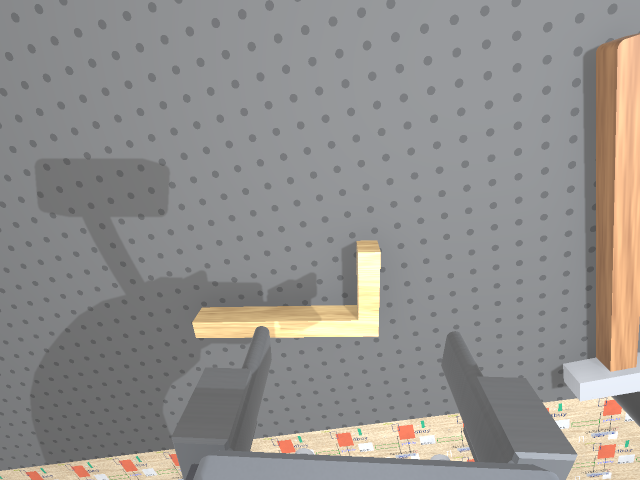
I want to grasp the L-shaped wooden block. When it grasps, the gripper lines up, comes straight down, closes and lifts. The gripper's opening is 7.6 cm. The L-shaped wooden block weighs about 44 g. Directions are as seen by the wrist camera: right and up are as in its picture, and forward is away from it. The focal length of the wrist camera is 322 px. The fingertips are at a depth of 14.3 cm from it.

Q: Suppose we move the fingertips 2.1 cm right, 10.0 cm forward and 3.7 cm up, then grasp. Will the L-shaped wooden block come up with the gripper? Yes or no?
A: Yes
